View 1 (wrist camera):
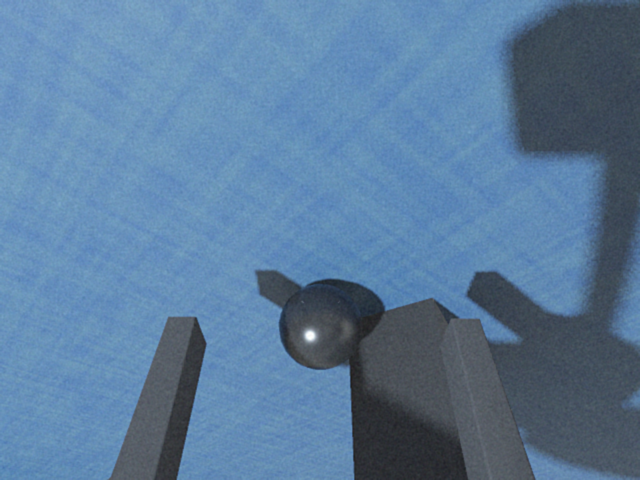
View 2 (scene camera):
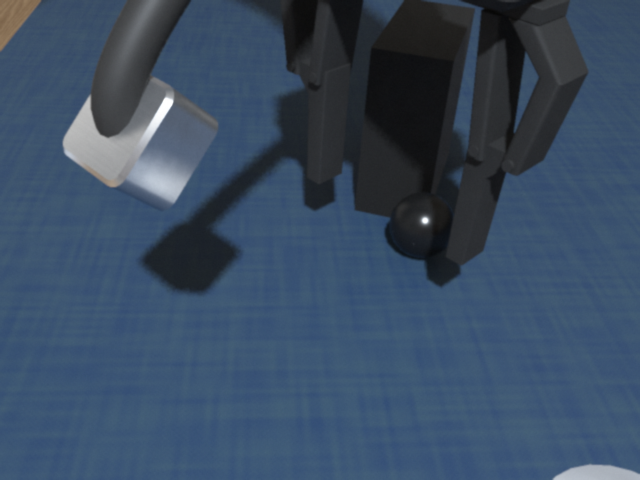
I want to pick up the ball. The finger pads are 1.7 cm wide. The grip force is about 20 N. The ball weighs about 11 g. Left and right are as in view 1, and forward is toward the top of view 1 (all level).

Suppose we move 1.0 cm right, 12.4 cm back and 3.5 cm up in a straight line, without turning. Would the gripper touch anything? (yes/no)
yes
